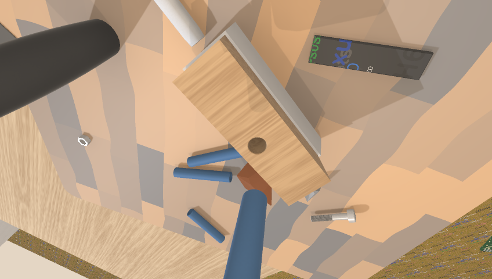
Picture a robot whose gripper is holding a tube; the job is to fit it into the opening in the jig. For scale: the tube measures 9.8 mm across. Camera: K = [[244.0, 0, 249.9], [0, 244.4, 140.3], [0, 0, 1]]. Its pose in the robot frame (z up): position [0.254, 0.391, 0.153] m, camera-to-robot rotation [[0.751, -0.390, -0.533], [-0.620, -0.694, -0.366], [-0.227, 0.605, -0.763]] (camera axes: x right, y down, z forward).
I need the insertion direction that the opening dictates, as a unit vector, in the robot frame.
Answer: [-0.31, 0.00, -0.95]
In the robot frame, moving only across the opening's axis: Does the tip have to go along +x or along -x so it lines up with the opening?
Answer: +x
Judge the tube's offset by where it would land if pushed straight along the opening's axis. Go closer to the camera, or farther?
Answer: Closer.
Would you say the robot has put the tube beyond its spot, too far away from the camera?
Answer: Yes
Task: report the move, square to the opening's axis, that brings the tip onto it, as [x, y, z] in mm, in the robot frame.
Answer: [2.8, -0.5, -0.9]
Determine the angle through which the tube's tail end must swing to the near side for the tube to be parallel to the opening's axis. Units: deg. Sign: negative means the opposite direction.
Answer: -1
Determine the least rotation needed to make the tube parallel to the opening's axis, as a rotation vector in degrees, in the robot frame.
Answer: [5, 6, -2]
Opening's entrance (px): (257, 145)
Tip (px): (254, 199)
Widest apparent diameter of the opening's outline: 19 px
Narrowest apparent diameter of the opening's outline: 16 px
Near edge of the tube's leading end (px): (254, 189)
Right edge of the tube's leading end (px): (267, 199)
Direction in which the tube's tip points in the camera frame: [0.12, -0.44, 0.89]
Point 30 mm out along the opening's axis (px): (260, 179)
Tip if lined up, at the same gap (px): (261, 196)
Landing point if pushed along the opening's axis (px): (252, 148)
